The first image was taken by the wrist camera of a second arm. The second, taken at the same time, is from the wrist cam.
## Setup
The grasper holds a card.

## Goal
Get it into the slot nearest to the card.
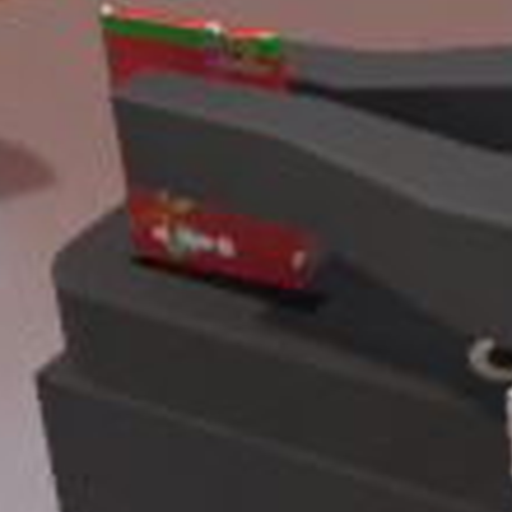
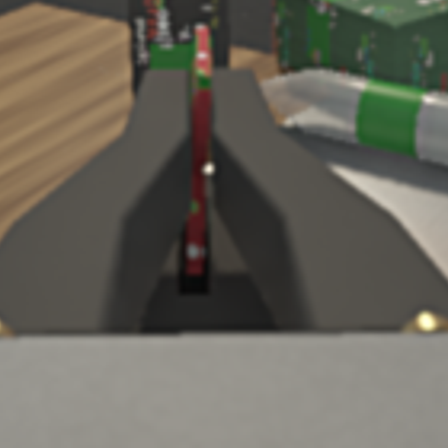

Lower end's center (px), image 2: (194, 232)
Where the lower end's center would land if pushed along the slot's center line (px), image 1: (220, 273)
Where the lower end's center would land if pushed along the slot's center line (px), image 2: (194, 236)
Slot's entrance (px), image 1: (229, 276)
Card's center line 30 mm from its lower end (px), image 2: (202, 60)
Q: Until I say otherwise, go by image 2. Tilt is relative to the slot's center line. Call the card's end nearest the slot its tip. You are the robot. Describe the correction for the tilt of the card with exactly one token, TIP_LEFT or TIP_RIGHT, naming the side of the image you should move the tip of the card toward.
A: TIP_RIGHT
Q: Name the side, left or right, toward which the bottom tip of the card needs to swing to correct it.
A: right
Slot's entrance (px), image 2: (193, 241)
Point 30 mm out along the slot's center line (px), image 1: (200, 56)
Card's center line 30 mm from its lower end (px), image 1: (190, 37)
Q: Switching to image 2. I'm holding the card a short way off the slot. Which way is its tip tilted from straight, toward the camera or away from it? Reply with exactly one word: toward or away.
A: toward
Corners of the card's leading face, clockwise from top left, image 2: (187, 196), (199, 197), (201, 274), (187, 273)
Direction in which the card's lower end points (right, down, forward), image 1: [0.03, 0.88, 0.47]
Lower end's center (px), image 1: (220, 267)
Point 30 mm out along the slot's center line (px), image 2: (188, 71)
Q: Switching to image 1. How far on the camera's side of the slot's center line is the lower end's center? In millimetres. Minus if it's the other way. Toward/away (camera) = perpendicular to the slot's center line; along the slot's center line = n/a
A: -0.9
